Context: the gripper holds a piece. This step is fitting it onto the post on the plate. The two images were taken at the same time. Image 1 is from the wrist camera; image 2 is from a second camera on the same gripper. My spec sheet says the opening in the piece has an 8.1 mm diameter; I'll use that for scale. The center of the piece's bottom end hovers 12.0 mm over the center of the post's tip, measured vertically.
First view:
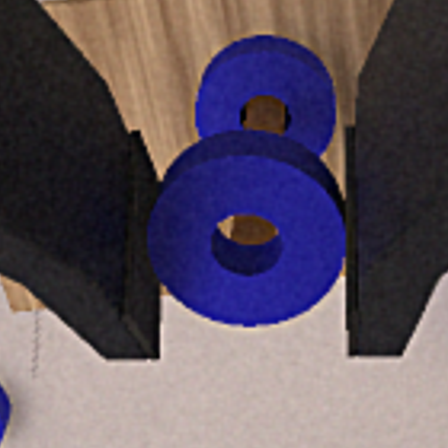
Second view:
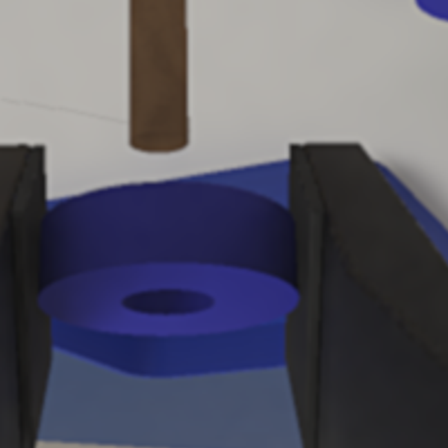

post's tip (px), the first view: [253, 238]
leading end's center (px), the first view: [249, 215]
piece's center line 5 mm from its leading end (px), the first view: [247, 236]
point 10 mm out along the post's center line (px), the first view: [249, 280]
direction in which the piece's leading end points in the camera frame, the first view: [0.02, -0.56, 0.83]
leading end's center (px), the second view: [167, 225]
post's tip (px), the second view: [158, 143]
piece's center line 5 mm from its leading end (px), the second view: [168, 280]
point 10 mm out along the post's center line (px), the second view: [159, 239]
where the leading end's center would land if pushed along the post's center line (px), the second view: [166, 100]
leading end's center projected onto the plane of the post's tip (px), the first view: [255, 167]
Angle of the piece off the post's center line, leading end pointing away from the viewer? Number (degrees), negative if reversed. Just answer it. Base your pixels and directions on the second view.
2
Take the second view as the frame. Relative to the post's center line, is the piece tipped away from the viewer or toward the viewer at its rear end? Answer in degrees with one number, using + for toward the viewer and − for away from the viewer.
2
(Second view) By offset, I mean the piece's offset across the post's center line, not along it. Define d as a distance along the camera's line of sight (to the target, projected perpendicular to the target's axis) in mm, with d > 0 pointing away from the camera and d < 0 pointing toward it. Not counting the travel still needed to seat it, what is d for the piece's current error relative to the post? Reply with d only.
-10.7
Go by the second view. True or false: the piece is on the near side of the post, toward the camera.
True
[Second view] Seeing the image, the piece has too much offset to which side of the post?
The right
